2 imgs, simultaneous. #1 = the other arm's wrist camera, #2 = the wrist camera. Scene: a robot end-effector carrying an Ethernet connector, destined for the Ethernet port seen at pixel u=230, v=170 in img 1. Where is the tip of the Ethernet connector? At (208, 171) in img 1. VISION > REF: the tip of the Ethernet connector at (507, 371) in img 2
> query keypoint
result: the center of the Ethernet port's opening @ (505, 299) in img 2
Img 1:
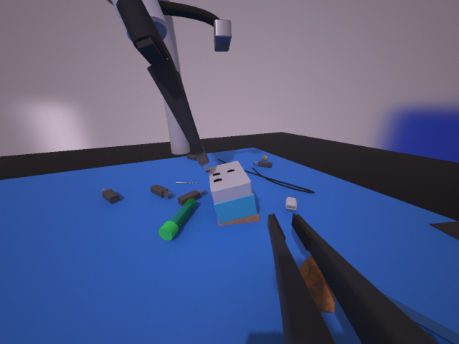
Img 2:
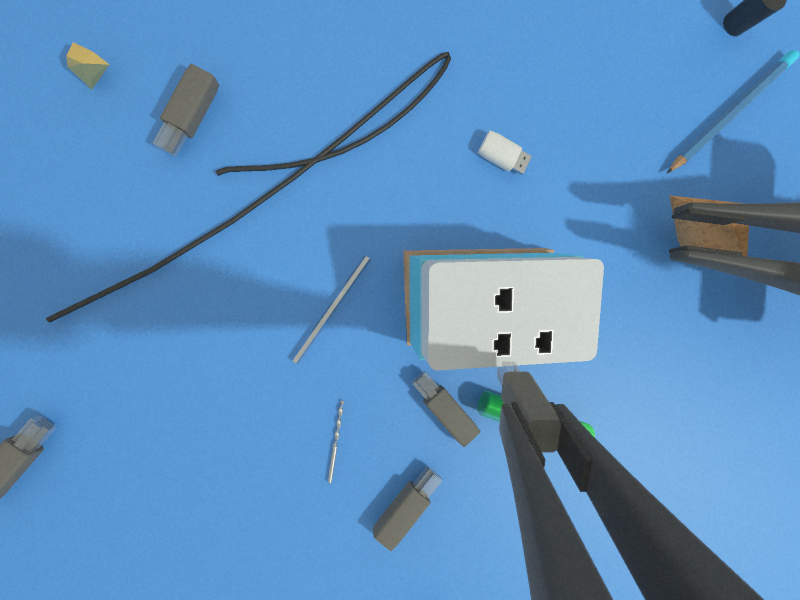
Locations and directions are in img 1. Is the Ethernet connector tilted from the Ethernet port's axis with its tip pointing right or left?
Right
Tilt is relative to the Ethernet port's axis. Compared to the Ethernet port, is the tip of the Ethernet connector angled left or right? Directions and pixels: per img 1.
Right.
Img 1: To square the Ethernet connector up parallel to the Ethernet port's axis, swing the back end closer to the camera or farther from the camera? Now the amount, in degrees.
9° closer
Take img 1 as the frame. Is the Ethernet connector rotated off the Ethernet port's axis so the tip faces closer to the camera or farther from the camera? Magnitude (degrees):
9° closer
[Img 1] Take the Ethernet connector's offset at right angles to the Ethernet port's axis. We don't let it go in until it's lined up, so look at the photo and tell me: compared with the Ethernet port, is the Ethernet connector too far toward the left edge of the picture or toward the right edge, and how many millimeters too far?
Toward the left edge, 36.5 mm
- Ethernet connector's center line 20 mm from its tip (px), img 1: (203, 160)
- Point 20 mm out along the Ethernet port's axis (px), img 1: (228, 159)
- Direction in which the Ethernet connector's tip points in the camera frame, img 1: [0.35, 0.90, 0.26]
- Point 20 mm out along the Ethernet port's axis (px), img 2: (523, 307)
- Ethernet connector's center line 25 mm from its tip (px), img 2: (521, 397)
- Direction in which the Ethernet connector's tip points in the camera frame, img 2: [0.00, -0.31, 0.95]
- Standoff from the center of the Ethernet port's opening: 7.6 mm
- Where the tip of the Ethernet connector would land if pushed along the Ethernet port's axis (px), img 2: (501, 366)
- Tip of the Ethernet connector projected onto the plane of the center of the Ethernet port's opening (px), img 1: (209, 175)
